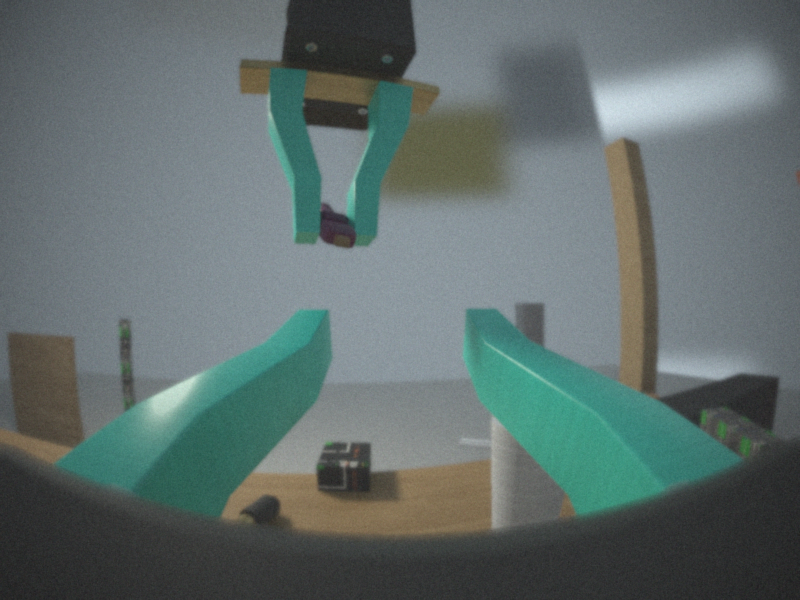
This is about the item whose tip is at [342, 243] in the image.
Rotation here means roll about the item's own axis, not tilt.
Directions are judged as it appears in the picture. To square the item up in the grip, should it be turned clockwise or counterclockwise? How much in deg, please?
Counterclockwise, 8°
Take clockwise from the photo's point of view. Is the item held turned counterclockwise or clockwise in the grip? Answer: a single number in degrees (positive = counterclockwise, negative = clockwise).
-8
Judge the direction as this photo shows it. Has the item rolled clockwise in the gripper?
Yes
